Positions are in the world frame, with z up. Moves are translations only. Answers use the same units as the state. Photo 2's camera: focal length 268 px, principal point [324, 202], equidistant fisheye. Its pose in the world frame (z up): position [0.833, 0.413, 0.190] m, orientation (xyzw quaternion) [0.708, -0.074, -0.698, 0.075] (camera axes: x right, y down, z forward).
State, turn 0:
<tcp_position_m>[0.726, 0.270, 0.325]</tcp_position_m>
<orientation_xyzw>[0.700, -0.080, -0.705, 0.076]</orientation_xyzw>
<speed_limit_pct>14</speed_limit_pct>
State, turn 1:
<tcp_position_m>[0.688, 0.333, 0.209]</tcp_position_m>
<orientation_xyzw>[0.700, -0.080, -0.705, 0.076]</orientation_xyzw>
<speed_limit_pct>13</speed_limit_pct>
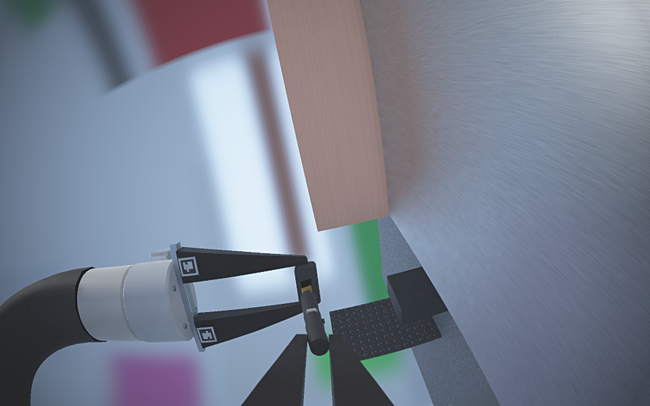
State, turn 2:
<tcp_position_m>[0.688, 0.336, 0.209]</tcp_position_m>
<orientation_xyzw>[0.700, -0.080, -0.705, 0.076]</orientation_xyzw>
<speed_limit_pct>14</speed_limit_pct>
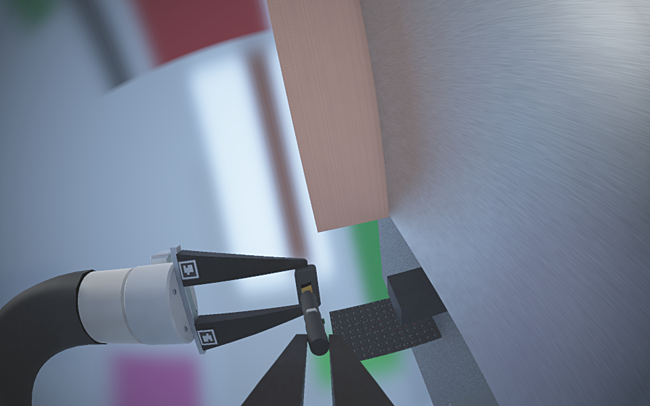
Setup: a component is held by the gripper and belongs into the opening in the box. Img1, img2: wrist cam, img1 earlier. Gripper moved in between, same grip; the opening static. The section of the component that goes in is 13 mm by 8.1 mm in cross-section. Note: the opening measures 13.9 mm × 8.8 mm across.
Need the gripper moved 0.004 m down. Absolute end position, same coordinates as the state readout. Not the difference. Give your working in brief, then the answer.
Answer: Now at [0.688, 0.336, 0.209]
Move by [0.000, 0.000, -0.004]
x: 0.688 + 0.000 = 0.688
y: 0.336 + 0.000 = 0.336
z: 0.209 - 0.004 = 0.205
=> [0.688, 0.336, 0.205]
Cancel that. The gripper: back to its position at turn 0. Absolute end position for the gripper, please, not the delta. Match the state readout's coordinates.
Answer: [0.726, 0.270, 0.325]
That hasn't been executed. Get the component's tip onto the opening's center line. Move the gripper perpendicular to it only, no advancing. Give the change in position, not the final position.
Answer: [0.000, 0.000, 0.000]
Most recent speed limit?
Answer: 14%
